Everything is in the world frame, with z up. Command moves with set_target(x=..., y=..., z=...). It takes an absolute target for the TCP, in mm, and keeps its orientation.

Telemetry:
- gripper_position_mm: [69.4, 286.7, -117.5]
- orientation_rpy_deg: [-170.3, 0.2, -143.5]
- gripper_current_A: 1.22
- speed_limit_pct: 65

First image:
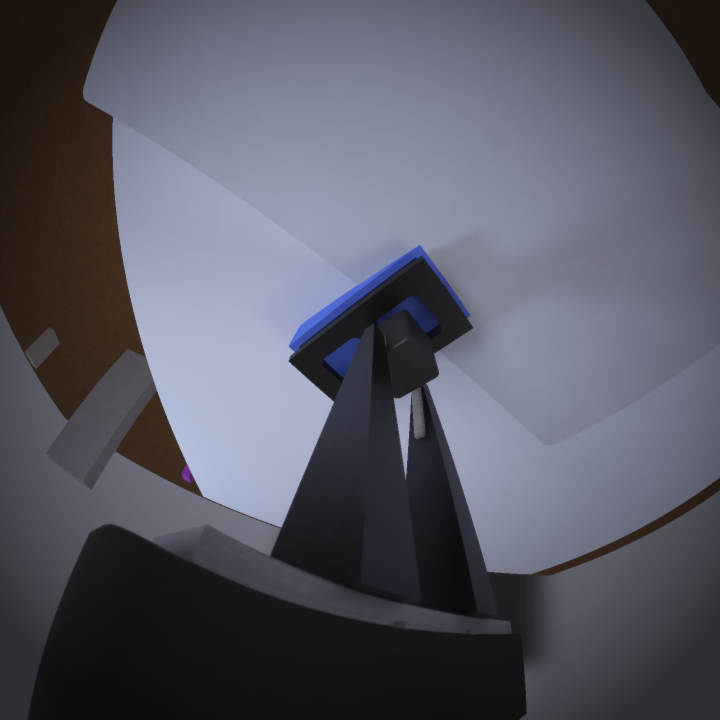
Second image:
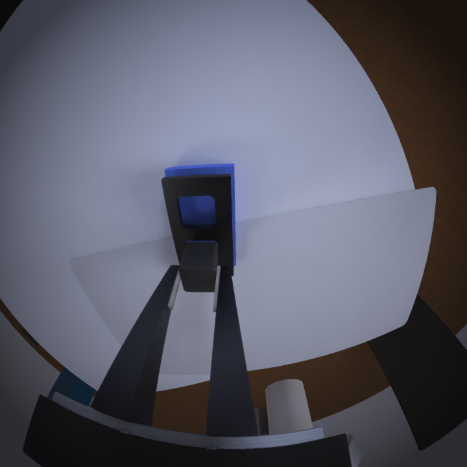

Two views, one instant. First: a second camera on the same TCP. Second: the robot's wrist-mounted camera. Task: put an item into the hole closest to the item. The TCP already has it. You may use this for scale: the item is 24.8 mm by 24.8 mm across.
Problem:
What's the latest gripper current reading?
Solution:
1.22 A

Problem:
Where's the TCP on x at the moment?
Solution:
69.4 mm

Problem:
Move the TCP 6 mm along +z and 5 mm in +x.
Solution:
set_target(x=74.4, y=286.7, z=-111.5)
